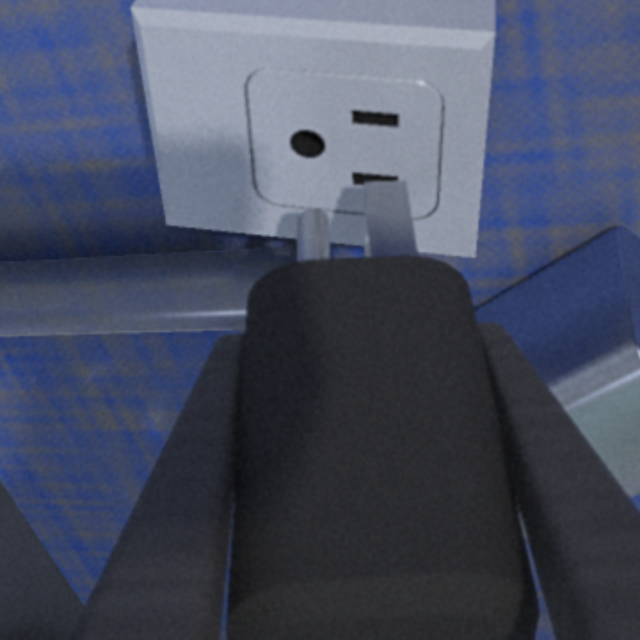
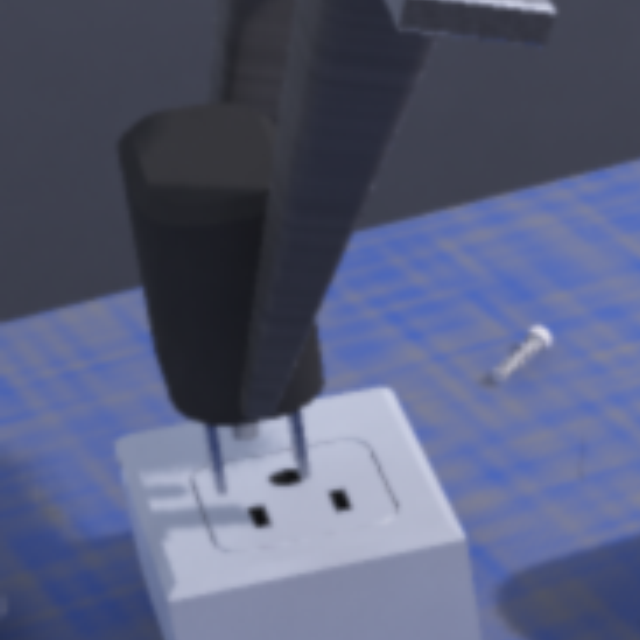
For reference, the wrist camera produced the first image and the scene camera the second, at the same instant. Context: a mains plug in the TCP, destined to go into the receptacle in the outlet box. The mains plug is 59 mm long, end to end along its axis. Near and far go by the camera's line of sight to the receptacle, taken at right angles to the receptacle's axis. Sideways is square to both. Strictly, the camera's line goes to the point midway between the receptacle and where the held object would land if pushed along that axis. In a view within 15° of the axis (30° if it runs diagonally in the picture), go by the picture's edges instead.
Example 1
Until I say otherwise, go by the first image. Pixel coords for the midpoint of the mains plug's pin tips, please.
(351, 216)
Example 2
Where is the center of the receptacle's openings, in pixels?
(343, 147)
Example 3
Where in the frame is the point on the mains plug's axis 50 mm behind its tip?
(377, 565)
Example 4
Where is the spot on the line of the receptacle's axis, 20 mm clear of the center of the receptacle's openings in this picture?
(321, 239)
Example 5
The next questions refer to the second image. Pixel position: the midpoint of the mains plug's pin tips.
(254, 456)
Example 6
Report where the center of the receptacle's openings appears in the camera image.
(293, 493)
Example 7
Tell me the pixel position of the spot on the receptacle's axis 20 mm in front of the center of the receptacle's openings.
(274, 386)
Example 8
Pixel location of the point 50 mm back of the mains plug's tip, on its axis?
(213, 201)
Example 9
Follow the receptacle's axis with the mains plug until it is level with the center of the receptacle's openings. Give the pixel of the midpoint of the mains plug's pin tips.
(263, 507)
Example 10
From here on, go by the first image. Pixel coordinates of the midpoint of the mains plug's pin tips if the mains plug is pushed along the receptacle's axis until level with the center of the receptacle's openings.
(359, 173)
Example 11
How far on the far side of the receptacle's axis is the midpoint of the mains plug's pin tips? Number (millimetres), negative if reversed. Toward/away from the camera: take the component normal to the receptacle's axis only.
5
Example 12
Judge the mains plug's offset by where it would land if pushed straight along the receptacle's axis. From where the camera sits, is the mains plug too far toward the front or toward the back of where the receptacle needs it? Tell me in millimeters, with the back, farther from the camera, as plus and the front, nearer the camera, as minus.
+5 mm
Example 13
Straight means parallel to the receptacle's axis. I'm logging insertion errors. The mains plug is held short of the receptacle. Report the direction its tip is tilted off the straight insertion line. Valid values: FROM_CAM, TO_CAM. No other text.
FROM_CAM
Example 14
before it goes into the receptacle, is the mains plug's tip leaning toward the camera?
no
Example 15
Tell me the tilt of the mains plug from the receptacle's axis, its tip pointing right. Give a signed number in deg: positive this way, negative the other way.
-11
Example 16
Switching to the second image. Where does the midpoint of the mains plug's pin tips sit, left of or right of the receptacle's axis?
left
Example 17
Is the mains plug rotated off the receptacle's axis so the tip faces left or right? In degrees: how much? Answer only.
left, 1°
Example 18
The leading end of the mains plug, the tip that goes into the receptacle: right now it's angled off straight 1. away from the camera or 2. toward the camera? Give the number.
1
